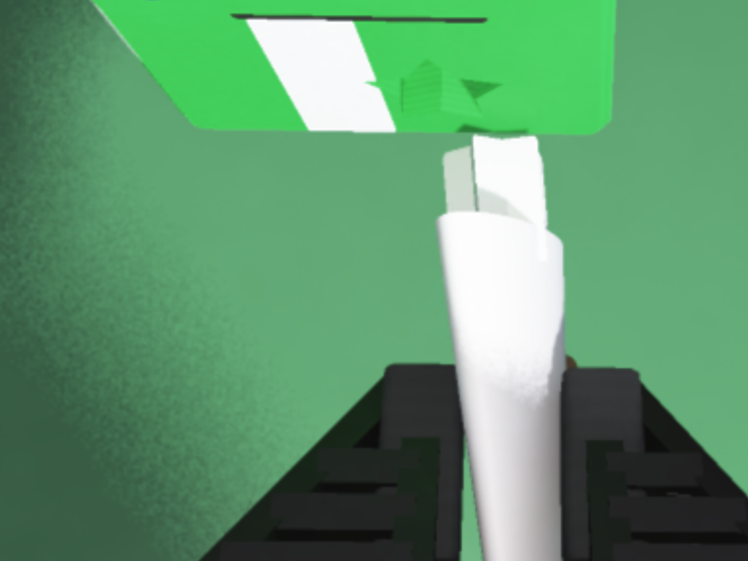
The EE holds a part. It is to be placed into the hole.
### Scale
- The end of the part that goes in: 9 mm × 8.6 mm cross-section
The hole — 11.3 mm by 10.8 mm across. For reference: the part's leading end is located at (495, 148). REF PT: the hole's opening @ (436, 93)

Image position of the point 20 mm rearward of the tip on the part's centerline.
(513, 371)
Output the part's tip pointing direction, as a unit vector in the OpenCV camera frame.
[-0.08, -1.00, 0.04]
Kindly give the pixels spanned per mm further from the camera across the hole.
5.5
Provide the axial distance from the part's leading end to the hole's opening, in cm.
0.1
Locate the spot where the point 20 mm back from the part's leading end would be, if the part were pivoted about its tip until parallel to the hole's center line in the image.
(491, 368)
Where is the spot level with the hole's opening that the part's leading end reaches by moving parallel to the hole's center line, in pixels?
(496, 137)
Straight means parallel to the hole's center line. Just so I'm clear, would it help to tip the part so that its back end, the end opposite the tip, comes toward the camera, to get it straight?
Yes
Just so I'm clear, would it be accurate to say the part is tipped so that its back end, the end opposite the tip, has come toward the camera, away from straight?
No
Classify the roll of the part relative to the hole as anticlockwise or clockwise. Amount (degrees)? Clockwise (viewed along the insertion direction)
20° anticlockwise
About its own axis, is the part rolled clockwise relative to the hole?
no
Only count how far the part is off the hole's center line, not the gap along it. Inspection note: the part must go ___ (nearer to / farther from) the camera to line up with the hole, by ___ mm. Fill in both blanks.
Nearer to, 8 mm
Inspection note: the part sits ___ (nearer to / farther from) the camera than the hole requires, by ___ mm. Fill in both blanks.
Farther from, 8 mm
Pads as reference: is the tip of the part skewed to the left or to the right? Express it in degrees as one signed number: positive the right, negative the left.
-5
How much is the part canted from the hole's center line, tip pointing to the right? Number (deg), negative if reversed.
-6
